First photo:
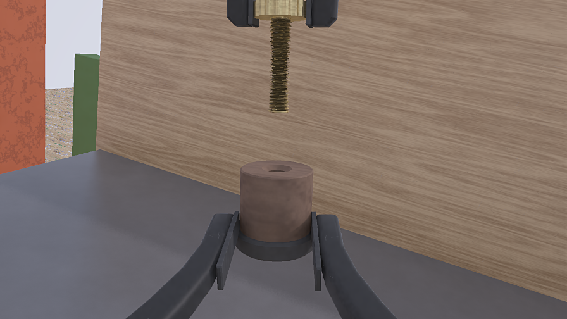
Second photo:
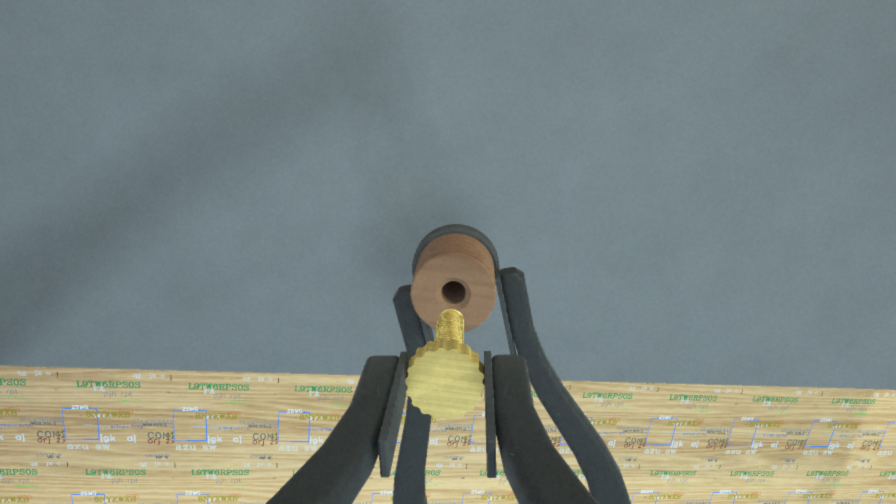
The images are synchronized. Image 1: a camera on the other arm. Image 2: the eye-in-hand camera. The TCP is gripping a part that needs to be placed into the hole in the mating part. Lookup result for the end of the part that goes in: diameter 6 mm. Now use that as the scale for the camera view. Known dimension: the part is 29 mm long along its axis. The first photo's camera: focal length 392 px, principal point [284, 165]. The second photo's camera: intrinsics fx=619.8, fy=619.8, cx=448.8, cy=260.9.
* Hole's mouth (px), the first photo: [277, 168]
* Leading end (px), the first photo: [278, 111]
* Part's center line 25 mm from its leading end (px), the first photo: [280, 18]
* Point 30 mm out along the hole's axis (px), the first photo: [279, 62]
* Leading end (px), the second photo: [450, 320]
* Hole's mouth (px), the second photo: [453, 294]
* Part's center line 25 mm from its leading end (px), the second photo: [445, 373]
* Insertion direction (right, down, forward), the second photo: [0.04, -0.30, 0.95]
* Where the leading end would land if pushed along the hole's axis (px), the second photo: [453, 294]
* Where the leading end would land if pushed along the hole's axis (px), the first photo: [277, 168]

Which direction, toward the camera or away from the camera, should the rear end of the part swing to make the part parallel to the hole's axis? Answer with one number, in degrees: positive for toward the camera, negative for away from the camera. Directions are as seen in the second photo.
0.0
